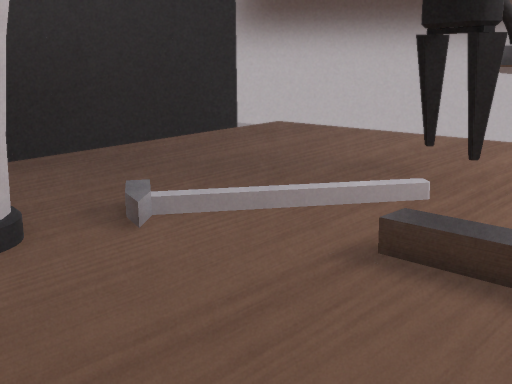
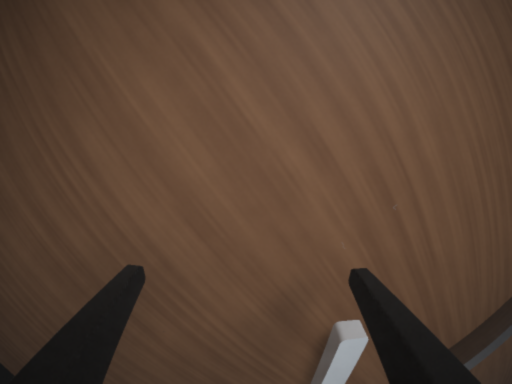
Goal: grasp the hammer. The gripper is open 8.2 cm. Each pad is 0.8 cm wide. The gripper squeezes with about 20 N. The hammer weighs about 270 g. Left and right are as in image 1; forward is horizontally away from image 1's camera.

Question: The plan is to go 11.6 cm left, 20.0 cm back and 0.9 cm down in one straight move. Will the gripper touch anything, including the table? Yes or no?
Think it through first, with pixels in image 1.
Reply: Path of the gripper's tip: [450, 152] to [372, 213]
Height above the table: 2.8 cm to 1.9 cm
After 19.3 cm, a finger hits the solid steel bar at [413, 209].
Answer: Yes
